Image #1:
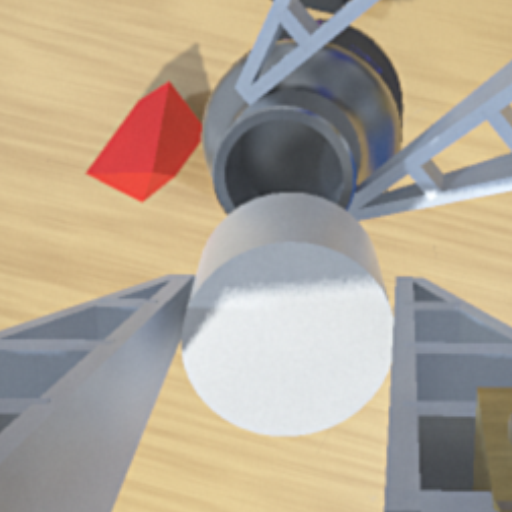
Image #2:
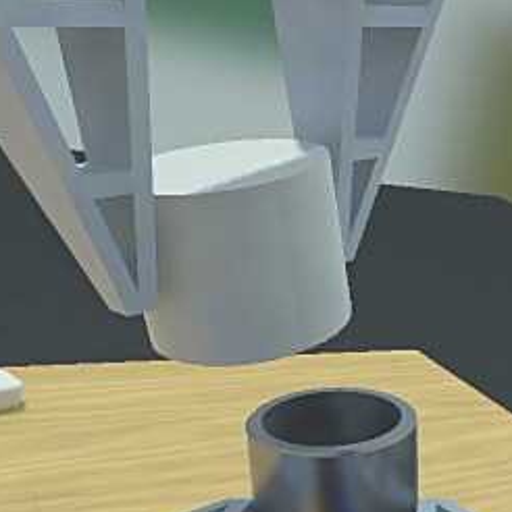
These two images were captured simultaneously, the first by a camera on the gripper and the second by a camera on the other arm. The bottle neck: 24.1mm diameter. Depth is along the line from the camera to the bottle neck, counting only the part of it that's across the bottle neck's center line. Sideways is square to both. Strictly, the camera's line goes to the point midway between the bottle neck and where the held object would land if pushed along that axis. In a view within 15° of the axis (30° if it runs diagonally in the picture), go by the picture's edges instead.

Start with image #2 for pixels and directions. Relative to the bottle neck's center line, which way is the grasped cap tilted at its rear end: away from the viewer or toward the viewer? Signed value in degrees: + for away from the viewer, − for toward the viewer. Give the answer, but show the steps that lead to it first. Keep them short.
Leading end at [253, 323]
20 mm back along its center line: [225, 184]
If it were straight, that would be at [240, 180]
The difference has a component of 2.1 px toward the viewer
At about 1.2 px/mm, that's 2.1 / 1.2 = 1.8 mm
Its rear end leans asin(1.8 / 20) = 5° that way, so its leading end points away from the viewer
Final answer: -5

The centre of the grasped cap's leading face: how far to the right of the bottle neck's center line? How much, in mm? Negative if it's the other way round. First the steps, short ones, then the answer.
Leading end at [253, 323], bottle neck at [332, 416]
Gap along the axis ≈ 11.6 mm
Pushed straight on, it lands at [259, 398]
Its miss has a component of 70.5 px to the left
Scale that way ≈ 7.02 px/mm
Offset = 70.5 / 7.02 = 10.0 mm
Final answer: -10.0

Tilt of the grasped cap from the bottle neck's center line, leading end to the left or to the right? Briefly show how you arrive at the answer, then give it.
Leading end at [253, 323]
20 mm back along its center line: [225, 184]
If it were straight, that would be at [240, 180]
The difference has a component of 14.7 px to the left
At about 7.72 px/mm, that's 14.7 / 7.72 = 1.9 mm
Its rear end leans asin(1.9 / 20) = 5° that way, so its leading end points to the right
Final answer: right

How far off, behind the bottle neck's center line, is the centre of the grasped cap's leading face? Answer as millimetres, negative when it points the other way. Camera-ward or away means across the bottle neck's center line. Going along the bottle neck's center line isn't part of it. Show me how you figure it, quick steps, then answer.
Image #2: leading end at [253, 323], bottle neck at [332, 416]
Image #1: leading end at [290, 278], bottle neck at [283, 177]
Let g be the gap along the axis, d the offset away from image #2's camera, and s the offset to the right in image #2
s ≈ -10.0 mm
In image #2 it looks 13.9 mm out along the axis: 0.92 g + 0.39 d + 0.02 s = 13.9
In image #1 it looks 13.8 mm out along the axis: 0.3 g + 0.93 d - 0.22 s = 13.8
Solving: g = 11.6 mm, d = 8.7 mm
Final answer: +8.7
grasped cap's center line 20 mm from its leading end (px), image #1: [290, 333]
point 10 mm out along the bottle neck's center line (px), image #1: [275, 195]
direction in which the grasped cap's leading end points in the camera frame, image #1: [-0.15, -0.27, 0.95]
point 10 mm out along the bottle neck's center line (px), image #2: [328, 349]
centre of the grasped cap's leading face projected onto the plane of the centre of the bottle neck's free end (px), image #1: [298, 251]
